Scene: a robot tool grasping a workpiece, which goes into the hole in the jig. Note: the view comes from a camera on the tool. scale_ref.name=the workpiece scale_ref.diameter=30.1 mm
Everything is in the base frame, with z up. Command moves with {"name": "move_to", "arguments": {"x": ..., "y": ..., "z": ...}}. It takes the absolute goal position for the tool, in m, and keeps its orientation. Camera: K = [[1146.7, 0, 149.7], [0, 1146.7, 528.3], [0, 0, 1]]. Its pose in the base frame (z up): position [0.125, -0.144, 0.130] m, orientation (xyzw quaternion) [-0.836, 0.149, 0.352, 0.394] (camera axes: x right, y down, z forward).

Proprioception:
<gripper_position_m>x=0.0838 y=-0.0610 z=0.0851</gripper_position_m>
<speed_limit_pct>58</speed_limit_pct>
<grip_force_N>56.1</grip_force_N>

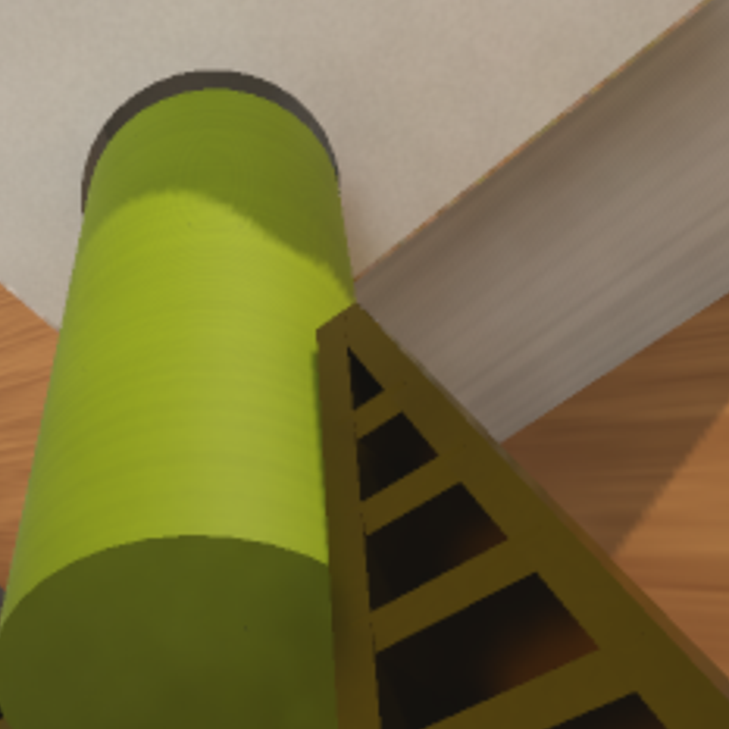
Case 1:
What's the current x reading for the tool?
0.0838
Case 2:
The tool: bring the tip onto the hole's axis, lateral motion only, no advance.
{"name": "move_to", "arguments": {"x": 0.0838, "y": -0.0610, "z": 0.0856}}
